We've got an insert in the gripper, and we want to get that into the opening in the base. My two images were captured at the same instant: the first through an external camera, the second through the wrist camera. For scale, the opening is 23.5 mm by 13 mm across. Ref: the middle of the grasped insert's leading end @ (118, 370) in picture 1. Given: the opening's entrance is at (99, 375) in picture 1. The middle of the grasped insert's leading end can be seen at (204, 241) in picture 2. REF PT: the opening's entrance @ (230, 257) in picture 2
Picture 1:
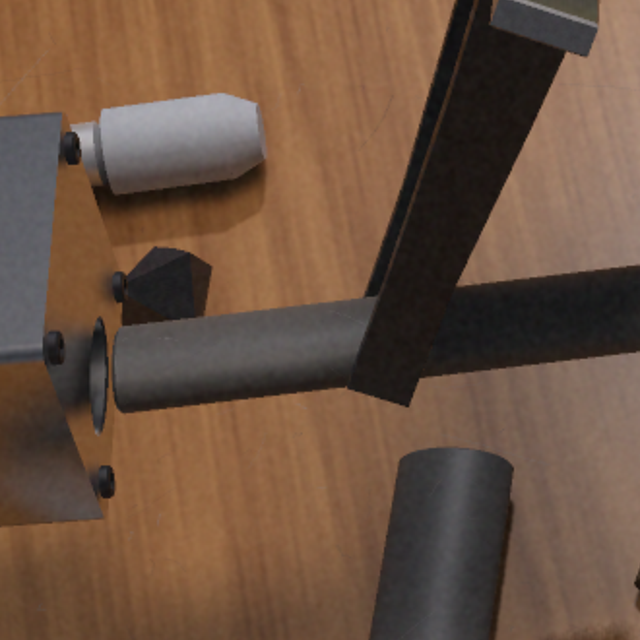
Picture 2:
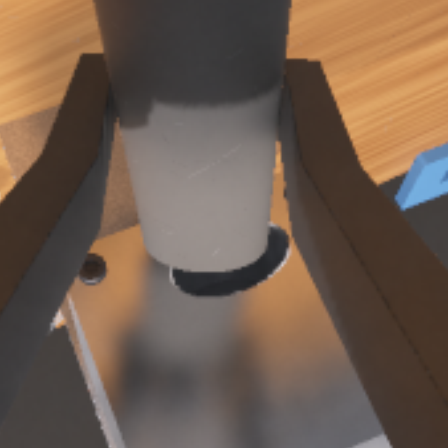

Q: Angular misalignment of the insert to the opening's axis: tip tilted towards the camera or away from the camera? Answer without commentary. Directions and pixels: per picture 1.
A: towards
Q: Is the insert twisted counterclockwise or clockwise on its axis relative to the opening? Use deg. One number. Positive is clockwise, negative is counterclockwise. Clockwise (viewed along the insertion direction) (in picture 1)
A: +24.7
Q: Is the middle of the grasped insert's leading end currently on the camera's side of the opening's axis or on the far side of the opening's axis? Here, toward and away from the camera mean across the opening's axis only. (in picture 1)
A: far side
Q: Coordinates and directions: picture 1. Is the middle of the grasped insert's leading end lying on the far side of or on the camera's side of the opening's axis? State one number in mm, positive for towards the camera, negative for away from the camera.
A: -5.3
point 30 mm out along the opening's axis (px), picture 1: (265, 362)
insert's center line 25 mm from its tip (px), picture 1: (257, 353)
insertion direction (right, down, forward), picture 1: [-1.00, 0.08, 0.03]
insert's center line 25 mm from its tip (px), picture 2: (201, 181)
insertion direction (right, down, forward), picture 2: [0.06, 0.53, 0.85]
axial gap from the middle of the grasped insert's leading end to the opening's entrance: 2.5 mm
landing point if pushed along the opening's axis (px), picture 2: (204, 247)
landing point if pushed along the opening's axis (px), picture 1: (105, 371)
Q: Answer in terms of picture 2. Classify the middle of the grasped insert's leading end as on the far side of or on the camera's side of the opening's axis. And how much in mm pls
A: 1.3 mm to the far side
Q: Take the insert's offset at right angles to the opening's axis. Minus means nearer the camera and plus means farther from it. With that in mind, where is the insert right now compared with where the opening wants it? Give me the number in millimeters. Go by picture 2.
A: +1.3 mm
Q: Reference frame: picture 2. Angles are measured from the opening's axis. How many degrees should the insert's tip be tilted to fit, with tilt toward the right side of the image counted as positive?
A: -3.6°
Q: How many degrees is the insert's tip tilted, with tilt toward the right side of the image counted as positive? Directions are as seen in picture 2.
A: 3.6°
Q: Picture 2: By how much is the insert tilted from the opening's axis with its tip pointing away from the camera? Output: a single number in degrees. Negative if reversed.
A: +1.2
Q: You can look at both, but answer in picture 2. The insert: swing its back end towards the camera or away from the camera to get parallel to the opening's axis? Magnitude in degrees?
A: 1.2° away
